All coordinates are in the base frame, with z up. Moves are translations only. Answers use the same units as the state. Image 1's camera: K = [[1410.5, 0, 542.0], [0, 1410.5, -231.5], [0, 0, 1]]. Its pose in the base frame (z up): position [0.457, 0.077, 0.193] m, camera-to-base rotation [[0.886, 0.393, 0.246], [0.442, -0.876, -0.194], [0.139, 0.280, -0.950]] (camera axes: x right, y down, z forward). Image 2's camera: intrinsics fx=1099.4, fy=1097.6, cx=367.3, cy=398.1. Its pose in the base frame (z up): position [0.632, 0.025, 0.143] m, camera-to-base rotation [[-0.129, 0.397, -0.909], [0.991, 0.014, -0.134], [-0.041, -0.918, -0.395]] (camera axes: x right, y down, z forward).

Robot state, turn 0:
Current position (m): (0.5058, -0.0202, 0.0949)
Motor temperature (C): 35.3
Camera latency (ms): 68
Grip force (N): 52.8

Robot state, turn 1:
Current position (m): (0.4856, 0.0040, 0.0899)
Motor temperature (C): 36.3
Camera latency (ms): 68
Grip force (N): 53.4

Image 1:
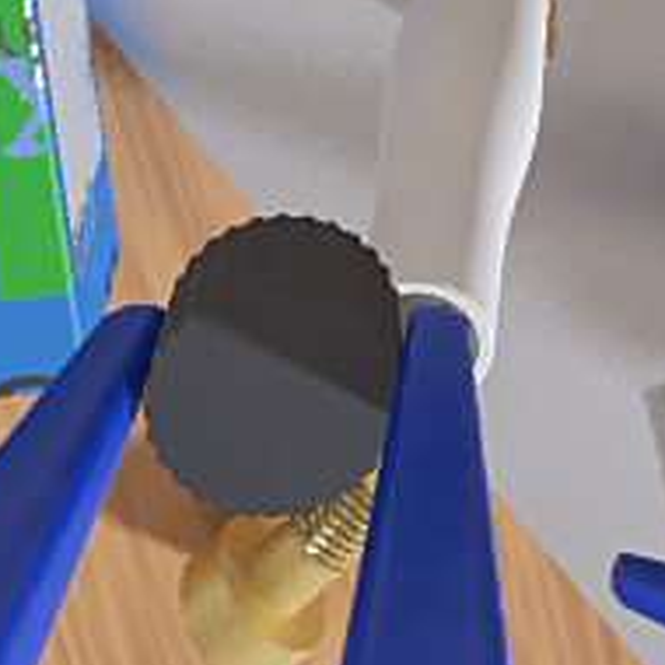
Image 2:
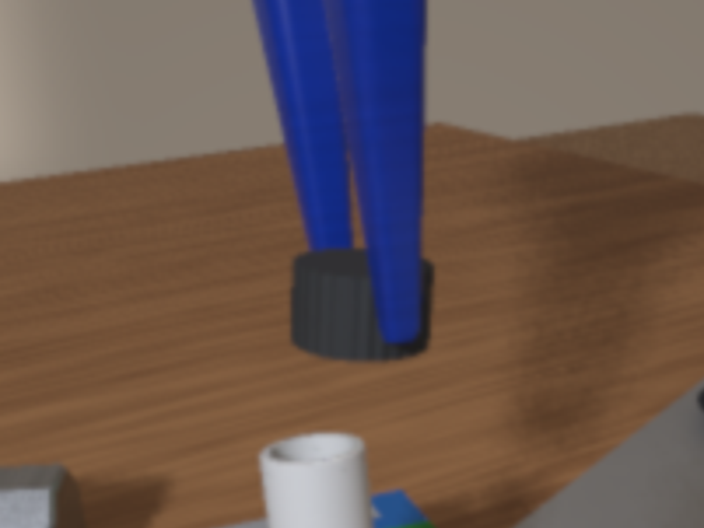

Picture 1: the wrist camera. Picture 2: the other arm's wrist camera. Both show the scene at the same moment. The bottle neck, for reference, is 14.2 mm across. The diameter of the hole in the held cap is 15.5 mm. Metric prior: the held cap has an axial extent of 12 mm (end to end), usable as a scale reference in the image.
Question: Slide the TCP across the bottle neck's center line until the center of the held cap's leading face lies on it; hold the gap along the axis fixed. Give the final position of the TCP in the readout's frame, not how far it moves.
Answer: (0.4994, -0.0017, 0.0916)
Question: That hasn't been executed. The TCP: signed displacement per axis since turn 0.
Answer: (-0.0202, 0.0242, -0.0050)
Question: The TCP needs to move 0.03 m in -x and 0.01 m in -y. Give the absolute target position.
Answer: (0.4556, -0.0060, 0.0899)
